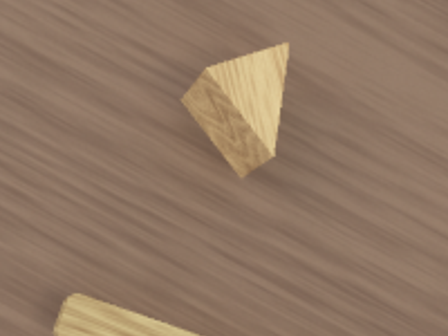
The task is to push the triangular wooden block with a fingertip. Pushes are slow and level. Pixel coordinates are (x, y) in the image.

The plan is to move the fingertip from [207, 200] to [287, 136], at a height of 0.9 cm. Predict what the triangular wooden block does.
It slides, and turns counterclockwise by about 50° (seen from above).

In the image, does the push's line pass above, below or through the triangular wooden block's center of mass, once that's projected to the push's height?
Below it

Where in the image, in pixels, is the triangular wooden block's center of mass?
[239, 104]

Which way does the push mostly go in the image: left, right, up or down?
right
